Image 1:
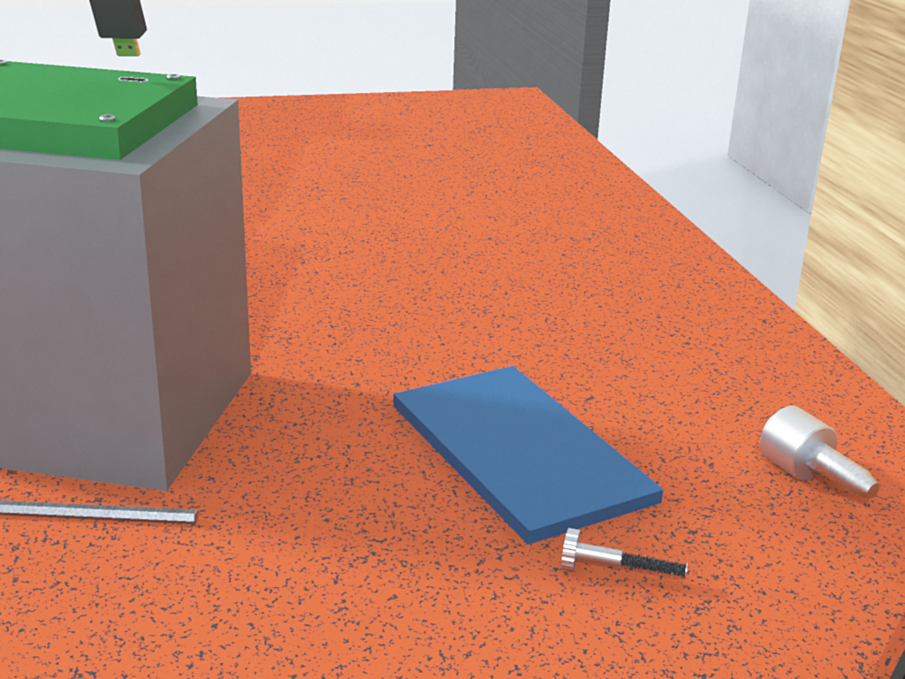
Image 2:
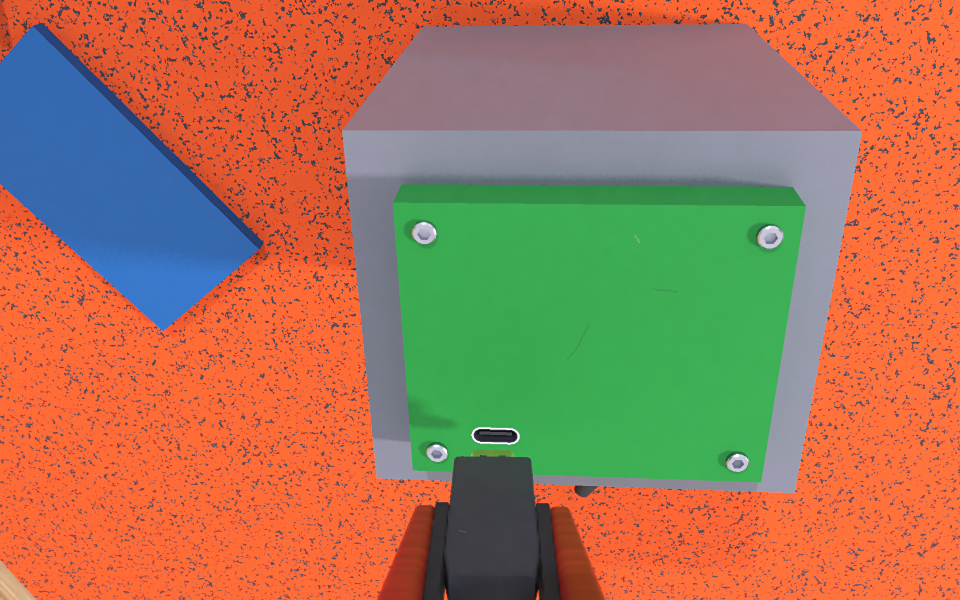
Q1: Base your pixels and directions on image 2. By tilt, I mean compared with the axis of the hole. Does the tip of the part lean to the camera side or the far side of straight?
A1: It leans to the far side, by 13°.
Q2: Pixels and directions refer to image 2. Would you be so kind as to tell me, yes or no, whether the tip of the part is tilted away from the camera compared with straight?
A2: Yes
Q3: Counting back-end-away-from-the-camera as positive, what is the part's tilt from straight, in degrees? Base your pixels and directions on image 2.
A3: -13 degrees
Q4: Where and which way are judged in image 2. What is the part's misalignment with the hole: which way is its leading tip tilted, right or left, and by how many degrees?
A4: Left, 3 degrees
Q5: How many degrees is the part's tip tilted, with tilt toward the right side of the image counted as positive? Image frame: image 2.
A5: -3°
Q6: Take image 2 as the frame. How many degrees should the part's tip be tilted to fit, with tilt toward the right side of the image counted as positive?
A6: 3°
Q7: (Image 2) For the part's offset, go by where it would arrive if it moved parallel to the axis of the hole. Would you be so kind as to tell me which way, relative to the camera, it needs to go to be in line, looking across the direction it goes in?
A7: Away from the camera
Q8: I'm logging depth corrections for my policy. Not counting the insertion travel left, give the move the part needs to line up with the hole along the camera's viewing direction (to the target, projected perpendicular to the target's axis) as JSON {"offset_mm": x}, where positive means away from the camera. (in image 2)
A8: {"offset_mm": 1}
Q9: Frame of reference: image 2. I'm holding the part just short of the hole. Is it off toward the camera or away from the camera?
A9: It's off toward the camera.
